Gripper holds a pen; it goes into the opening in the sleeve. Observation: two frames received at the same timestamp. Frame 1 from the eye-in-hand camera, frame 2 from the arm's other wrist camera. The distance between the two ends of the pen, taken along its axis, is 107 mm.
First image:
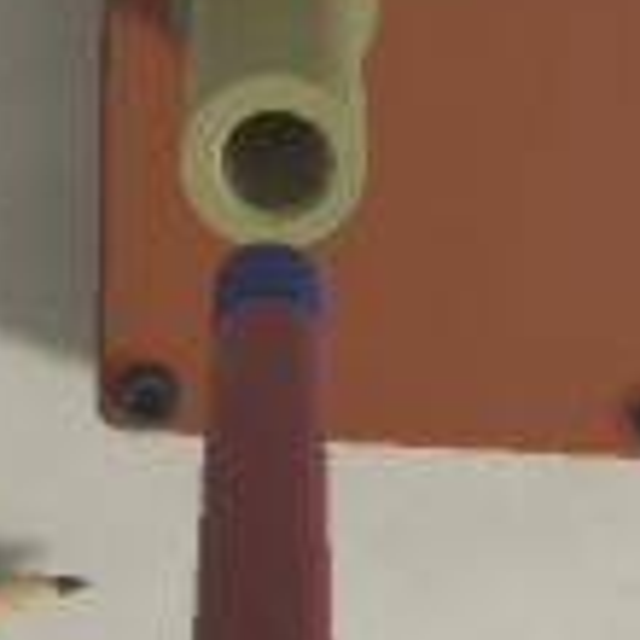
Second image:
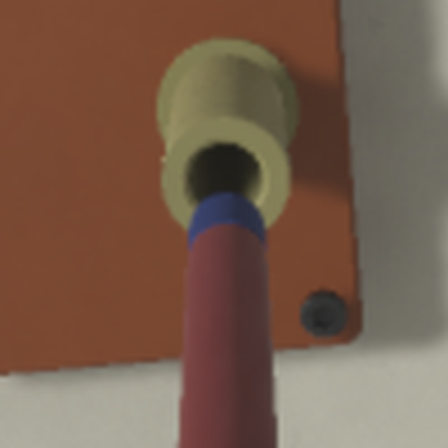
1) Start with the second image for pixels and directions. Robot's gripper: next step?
Tilt the pen's back end 2.5 degrees toward the viewer, pivoting on its leading end. Then push it straight in.

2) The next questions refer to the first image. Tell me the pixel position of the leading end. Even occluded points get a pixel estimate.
(267, 286)

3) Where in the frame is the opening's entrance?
(273, 164)

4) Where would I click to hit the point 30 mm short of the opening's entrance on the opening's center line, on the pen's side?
(272, 346)

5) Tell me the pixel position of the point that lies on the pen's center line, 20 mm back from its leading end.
(265, 412)

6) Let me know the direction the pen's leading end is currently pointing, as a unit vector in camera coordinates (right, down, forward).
[-0.01, -0.59, 0.81]

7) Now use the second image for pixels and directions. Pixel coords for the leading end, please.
(227, 227)

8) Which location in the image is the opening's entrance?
(225, 181)

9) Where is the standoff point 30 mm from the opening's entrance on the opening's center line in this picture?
(223, 260)

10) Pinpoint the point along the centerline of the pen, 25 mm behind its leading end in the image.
(227, 315)

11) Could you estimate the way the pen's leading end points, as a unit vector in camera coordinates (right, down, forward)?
[-0.03, -0.47, 0.88]

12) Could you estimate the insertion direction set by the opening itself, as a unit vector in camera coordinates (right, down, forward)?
[-0.02, -0.43, 0.90]

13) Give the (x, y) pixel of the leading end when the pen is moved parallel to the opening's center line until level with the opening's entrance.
(228, 177)

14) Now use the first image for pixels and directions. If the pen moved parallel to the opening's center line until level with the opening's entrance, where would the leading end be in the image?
(269, 169)
